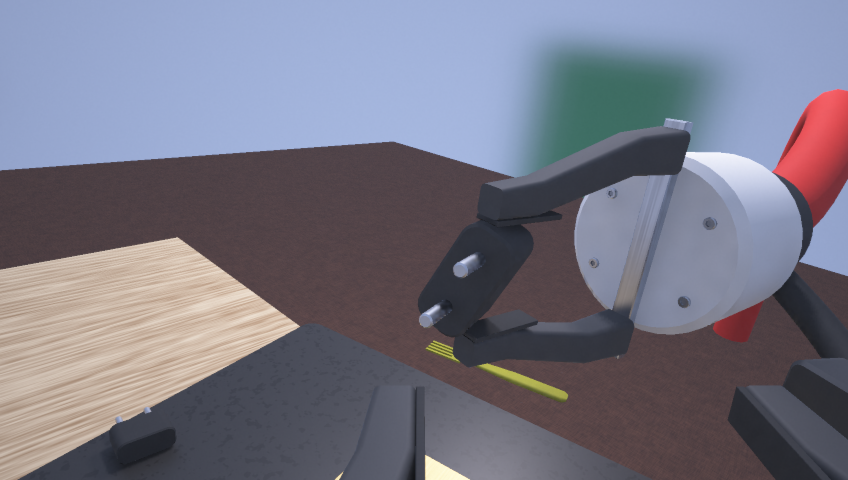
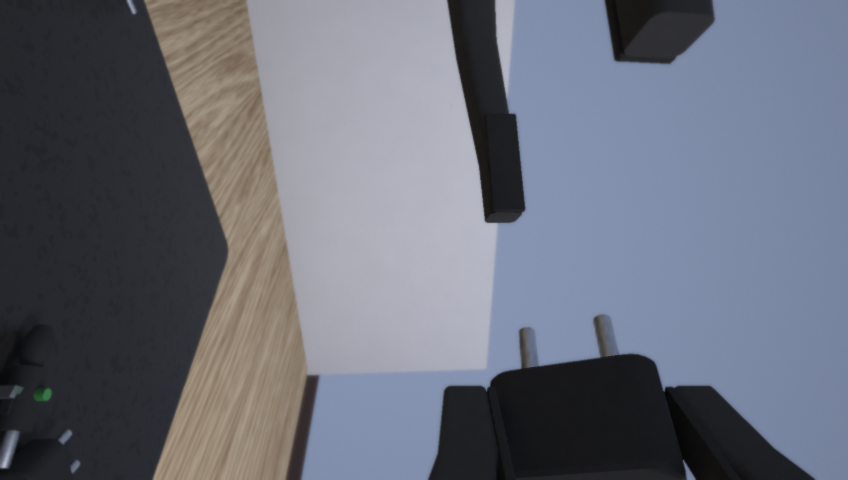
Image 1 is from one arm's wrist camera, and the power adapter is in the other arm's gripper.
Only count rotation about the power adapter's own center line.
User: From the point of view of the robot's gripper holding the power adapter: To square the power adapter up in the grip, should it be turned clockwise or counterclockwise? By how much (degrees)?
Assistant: Clockwise, 22.6°

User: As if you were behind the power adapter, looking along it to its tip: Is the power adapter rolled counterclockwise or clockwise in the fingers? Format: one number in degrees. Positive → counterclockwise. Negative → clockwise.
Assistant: 22.6
